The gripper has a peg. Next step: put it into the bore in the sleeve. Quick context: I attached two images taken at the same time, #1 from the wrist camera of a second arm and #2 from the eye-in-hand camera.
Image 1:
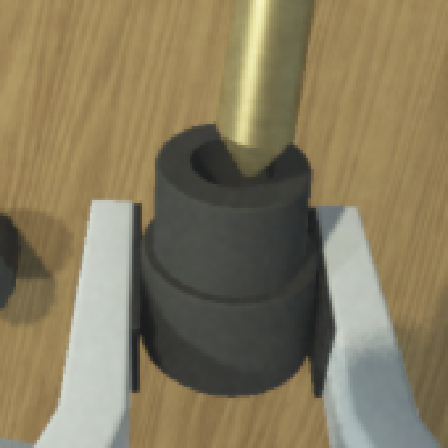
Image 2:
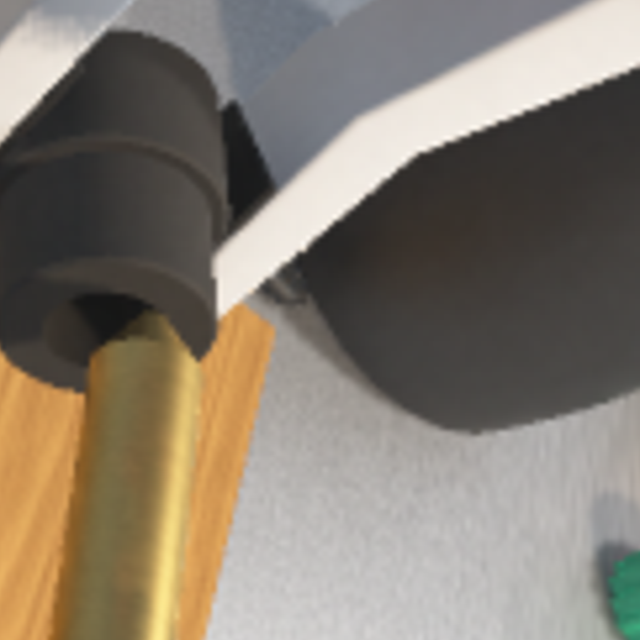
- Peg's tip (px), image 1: [249, 172]
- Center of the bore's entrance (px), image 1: [233, 162]
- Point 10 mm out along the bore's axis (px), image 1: [237, 85]
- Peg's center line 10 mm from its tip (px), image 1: [261, 86]
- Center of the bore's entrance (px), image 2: [104, 331]
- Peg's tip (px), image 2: [152, 318]
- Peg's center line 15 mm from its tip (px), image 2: [131, 486]
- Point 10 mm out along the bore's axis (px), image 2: [107, 435]
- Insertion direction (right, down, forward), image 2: [0.07, -0.73, 0.68]
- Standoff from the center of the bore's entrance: 3.0 mm
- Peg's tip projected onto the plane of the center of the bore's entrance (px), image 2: [151, 287]
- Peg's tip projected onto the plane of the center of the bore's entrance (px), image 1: [248, 196]
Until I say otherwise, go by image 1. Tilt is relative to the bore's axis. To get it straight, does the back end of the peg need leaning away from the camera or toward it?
Toward the camera
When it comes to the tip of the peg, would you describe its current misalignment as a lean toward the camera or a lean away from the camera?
Toward
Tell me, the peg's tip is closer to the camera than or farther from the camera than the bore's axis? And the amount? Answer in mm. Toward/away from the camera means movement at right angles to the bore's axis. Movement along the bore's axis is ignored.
6.3 mm closer
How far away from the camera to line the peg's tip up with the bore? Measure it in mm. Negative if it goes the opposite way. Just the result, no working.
6.3
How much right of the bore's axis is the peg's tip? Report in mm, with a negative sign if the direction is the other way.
1.8
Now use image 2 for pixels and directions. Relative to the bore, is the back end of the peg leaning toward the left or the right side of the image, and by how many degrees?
Toward the left side, 7.8 degrees
